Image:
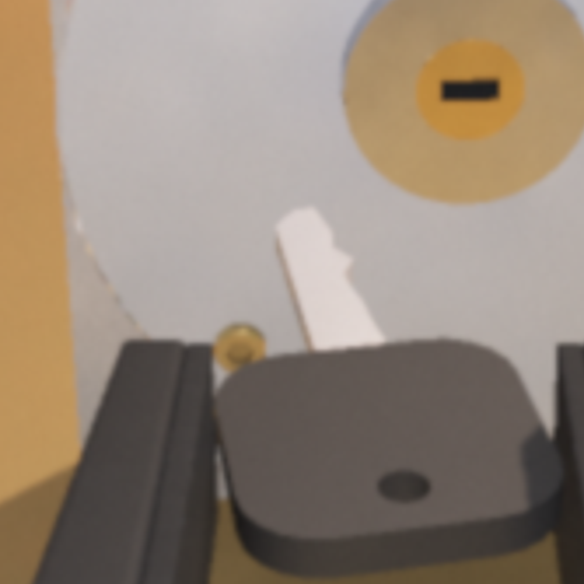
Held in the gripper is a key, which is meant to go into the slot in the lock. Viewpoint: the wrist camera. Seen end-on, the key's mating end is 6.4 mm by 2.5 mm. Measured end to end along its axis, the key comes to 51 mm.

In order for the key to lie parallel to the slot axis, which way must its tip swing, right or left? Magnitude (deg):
Right, 6 degrees

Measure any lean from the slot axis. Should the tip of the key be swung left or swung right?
It should be swung right.

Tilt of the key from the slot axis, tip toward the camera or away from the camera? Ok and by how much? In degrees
Toward, 1 degree

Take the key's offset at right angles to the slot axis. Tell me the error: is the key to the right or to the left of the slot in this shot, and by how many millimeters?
To the left, 19.9 millimeters

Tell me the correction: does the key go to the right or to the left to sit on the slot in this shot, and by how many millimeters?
To the right, 19.9 millimeters
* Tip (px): [304, 220]
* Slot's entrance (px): [470, 90]
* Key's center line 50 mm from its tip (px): [415, 537]
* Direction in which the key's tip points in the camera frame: [-0.20, -0.35, 0.91]
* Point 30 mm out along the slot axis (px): [511, 213]
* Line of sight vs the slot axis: 25 degrees
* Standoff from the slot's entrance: 28.8 mm
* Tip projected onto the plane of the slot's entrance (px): [291, 100]
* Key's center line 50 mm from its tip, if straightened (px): [338, 543]
